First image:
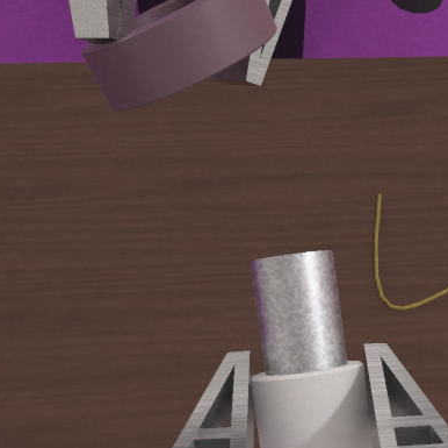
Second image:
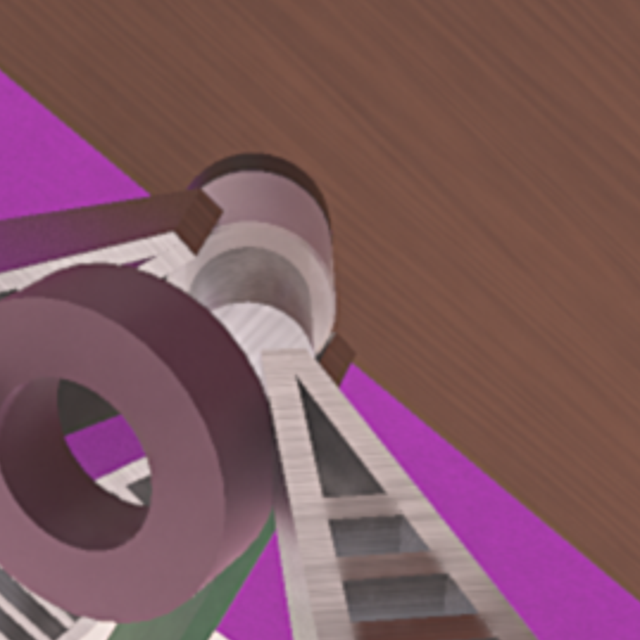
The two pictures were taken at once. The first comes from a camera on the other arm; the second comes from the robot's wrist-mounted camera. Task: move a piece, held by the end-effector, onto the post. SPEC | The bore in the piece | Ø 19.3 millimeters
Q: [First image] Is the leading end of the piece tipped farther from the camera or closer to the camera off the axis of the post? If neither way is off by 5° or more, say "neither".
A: farther
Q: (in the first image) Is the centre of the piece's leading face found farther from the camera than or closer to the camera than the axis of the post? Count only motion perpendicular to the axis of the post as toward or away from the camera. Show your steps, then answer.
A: The first image: leading end at (193, 68), post at (290, 256)
The second image: leading end at (131, 423), post at (246, 367)
Let g be the gap along the axis, d the offset away from the first image's camera, and s the offset to the right in the first image
s ≈ -13.8 mm
In the first image it looks 38.2 mm out along the axis: 1.0 g - 0.05 d = 38.2
In the second image it looks -11.8 mm across the axis (right is positive): 0.69 d + 0.72 s = -11.8
Solving: g = 38.1 mm, d = -2.7 mm
=> closer
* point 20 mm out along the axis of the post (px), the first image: (277, 156)
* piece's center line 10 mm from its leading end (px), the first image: (169, 16)
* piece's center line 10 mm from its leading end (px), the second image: (78, 461)
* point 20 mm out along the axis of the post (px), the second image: (243, 429)
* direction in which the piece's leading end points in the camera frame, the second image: [0.52, -0.41, 0.75]
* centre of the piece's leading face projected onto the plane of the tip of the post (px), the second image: (154, 305)
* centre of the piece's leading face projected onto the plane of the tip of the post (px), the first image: (223, 264)
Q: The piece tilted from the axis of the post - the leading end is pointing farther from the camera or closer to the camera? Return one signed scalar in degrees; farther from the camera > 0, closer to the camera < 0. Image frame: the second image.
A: -7
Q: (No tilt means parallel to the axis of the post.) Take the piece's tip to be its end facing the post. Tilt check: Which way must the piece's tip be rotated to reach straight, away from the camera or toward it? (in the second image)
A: The tip must be rotated 7° away from the camera.
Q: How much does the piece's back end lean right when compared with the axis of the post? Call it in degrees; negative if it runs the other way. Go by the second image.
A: -28
